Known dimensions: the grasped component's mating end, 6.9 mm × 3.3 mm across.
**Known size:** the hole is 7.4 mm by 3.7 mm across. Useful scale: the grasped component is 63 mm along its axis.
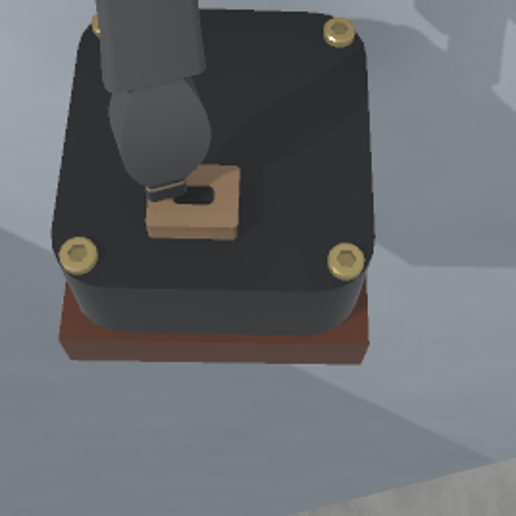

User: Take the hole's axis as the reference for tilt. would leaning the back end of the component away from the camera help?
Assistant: no

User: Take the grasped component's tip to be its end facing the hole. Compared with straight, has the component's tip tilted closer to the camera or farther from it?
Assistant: Closer to the camera.

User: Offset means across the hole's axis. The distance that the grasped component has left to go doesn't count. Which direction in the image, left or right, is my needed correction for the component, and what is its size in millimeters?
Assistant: Right, 5 mm

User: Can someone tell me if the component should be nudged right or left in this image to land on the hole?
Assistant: It should be nudged right.

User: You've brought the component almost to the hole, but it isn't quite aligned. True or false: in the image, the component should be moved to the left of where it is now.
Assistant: False

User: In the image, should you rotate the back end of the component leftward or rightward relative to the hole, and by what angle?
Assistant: Leftward, 2°

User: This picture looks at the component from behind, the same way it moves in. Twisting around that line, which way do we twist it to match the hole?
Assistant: Clockwise.

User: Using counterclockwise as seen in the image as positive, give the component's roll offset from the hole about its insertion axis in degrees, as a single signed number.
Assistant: 21

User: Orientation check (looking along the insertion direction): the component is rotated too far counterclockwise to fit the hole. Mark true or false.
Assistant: True
